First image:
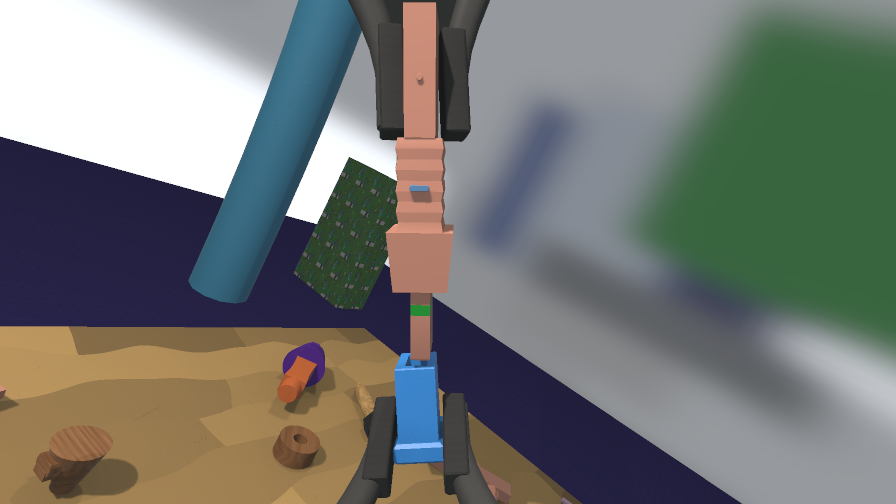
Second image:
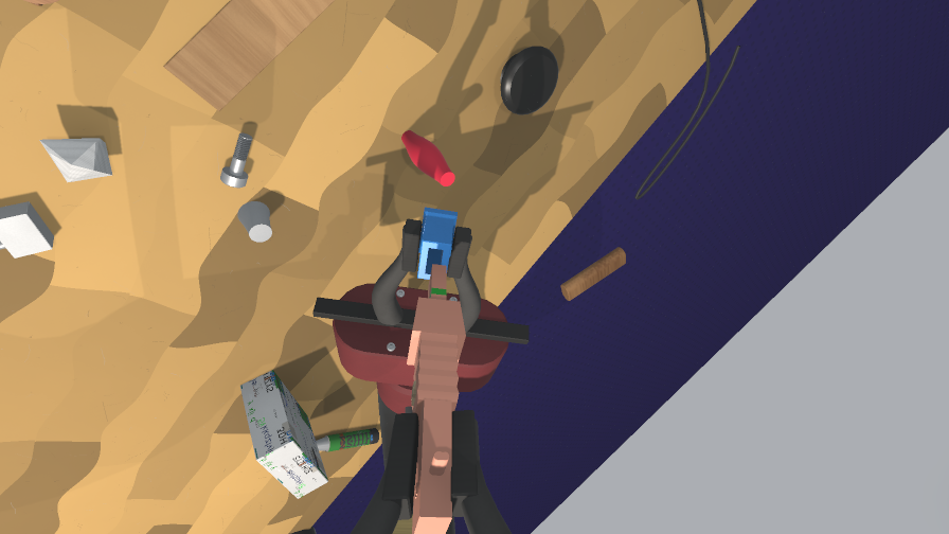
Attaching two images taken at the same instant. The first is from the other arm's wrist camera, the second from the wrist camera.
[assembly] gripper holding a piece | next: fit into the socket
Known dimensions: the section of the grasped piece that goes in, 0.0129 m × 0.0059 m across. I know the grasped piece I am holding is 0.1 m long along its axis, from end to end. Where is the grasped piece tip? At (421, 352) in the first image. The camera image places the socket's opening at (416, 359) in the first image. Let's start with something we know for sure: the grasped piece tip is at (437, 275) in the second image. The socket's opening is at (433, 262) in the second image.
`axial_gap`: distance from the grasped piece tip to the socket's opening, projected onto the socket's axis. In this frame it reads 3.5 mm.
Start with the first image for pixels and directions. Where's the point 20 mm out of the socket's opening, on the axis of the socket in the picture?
(413, 299)
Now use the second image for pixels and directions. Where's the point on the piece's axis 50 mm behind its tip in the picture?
(434, 374)
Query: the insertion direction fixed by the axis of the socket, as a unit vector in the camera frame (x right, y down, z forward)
[0.00, -0.54, 0.84]
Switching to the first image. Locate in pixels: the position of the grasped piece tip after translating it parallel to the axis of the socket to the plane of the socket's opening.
(422, 363)
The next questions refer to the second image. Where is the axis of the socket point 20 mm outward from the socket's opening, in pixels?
(430, 289)
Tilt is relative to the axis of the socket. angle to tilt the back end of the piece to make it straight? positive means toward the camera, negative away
+9°
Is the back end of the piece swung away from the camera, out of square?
Yes
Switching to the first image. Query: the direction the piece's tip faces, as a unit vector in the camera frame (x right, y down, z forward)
[-0.01, 0.98, 0.18]
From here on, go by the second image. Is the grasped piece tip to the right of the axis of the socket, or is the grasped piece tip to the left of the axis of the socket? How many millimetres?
right, 2.1 mm
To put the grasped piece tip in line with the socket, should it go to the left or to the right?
left
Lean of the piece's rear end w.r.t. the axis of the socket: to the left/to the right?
right
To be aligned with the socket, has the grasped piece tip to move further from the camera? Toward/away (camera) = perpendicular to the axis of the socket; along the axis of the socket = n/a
no
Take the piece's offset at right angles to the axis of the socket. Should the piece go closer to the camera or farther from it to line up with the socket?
Closer
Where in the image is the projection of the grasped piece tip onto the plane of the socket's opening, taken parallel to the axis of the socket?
(437, 270)
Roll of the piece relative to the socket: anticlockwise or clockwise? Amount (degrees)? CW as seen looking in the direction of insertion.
clockwise, 1°
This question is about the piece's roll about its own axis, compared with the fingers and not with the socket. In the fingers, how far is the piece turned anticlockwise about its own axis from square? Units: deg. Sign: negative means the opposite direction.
-13
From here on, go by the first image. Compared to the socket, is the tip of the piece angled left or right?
Left.
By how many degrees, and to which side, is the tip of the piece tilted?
3° to the left
